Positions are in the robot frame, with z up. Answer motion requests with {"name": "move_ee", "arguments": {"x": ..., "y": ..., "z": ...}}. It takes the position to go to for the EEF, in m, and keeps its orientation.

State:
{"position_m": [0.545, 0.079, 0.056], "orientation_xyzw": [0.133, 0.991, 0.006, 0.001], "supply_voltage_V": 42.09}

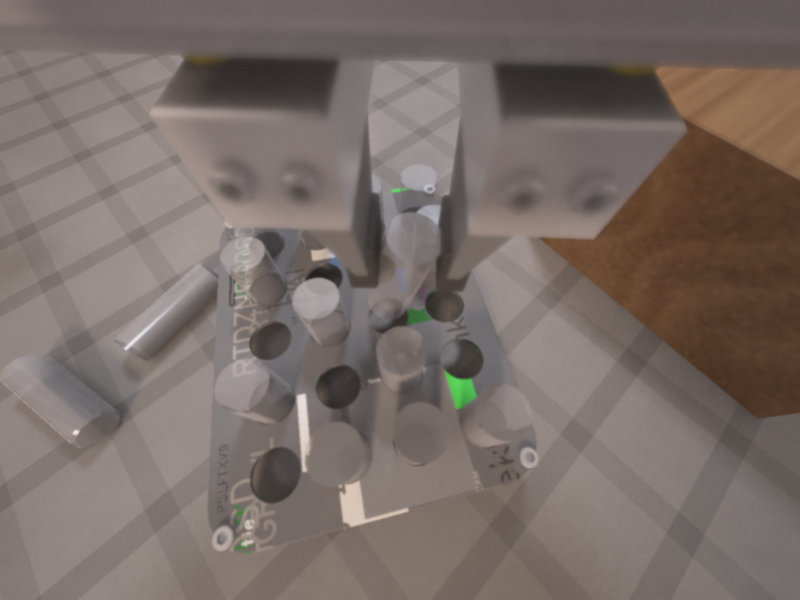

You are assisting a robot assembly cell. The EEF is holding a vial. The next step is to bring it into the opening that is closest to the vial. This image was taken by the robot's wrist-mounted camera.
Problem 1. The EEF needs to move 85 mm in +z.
{"name": "move_ee", "arguments": {"x": 0.545, "y": 0.079, "z": 0.141}}
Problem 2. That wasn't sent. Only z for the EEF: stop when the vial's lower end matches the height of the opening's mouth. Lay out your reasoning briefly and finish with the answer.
Now at [0.545, 0.079, 0.056]
Move by [0.000, 0.000, -0.008]
x: 0.545 + 0.000 = 0.545
y: 0.079 + 0.000 = 0.079
z: 0.056 - 0.008 = 0.048
Answer: {"name": "move_ee", "arguments": {"x": 0.545, "y": 0.079, "z": 0.048}}
